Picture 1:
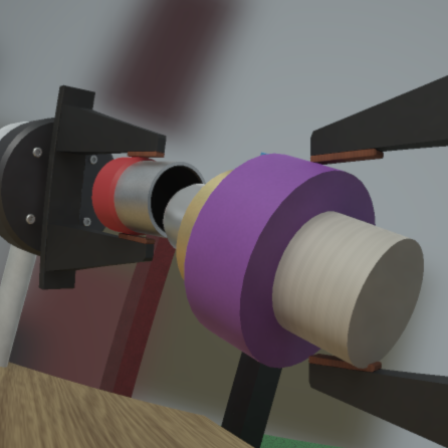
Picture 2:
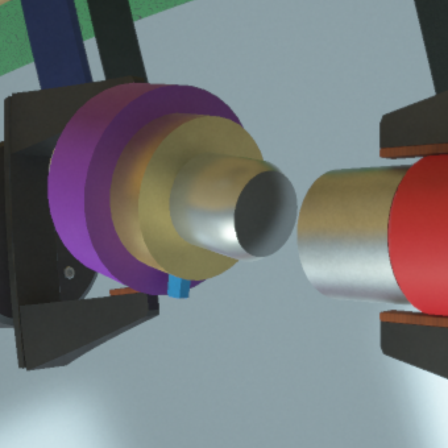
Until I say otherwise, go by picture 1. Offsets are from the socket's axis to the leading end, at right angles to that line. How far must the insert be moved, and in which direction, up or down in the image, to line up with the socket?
4.9 mm up
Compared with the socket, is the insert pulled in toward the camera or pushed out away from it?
Pulled in
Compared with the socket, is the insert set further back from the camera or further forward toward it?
Further forward
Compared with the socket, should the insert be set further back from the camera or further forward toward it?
Further back
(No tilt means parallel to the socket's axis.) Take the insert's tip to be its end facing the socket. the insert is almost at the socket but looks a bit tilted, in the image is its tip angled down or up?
its tip is angled up.
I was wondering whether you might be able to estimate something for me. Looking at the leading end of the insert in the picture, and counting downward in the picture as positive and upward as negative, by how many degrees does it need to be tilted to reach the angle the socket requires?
+11°
